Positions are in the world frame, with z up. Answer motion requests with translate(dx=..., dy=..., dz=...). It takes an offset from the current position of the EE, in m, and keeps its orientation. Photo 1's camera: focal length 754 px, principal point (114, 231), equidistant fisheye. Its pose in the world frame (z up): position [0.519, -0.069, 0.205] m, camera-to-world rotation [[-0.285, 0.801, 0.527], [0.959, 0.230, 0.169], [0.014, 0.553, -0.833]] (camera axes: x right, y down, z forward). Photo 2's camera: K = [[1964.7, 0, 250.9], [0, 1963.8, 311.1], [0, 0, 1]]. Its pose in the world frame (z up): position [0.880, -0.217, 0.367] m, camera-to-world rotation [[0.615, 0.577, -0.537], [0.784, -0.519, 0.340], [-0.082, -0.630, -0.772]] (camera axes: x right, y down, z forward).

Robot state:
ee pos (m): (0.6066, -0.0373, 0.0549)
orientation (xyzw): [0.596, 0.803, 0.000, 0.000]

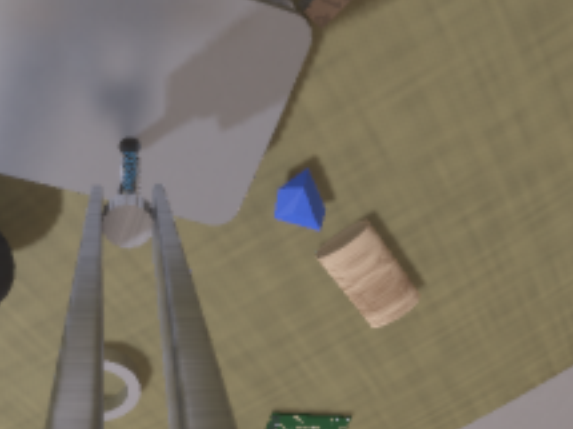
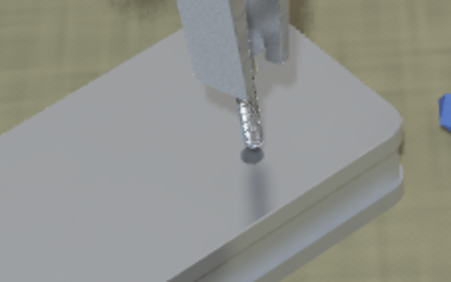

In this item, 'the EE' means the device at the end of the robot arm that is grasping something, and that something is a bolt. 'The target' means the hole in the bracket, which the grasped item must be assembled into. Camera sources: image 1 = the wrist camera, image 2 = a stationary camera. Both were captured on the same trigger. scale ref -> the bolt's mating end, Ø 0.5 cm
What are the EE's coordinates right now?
(0.6066, -0.0373, 0.0549)
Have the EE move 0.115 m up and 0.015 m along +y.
translate(dx=0.0000, dy=0.0150, dz=0.1150)
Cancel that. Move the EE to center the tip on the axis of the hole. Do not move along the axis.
translate(dx=-0.0010, dy=-0.0003, dz=0.0000)
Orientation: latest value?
[0.596, 0.803, 0.000, 0.000]
